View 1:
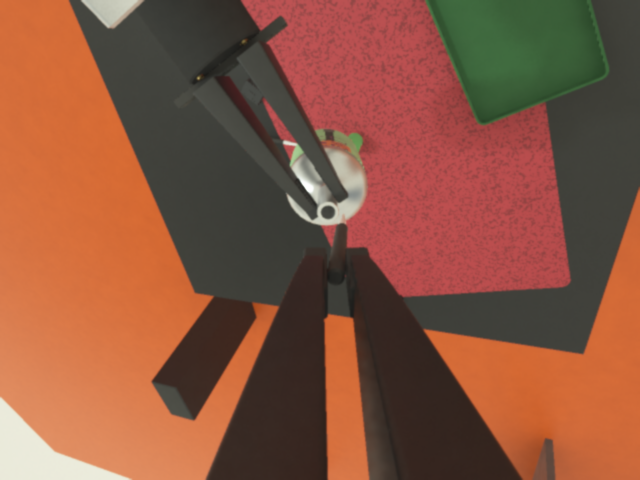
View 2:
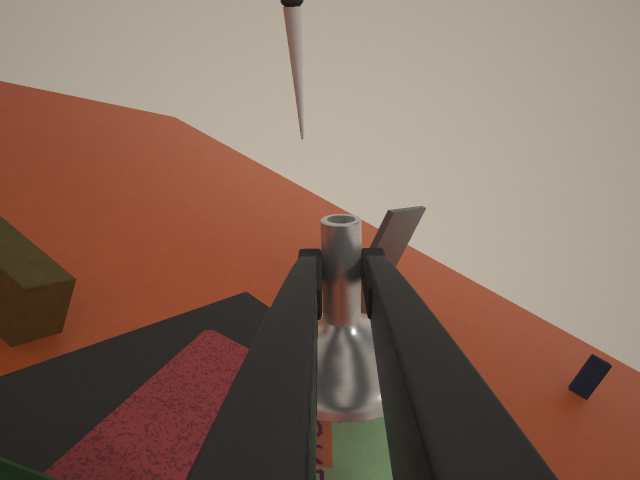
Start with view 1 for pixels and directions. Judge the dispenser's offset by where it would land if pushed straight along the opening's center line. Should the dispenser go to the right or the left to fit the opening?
It should go to the left.

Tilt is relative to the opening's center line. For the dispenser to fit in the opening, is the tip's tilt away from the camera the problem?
Yes

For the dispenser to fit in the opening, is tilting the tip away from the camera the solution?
No

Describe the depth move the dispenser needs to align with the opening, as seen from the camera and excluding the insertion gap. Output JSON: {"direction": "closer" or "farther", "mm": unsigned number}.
{"direction": "farther", "mm": 8.0}

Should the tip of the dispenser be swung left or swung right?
It should be swung left.

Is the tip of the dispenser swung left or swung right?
It's swung right.

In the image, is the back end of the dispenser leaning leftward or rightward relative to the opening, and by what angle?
Leftward, 3°
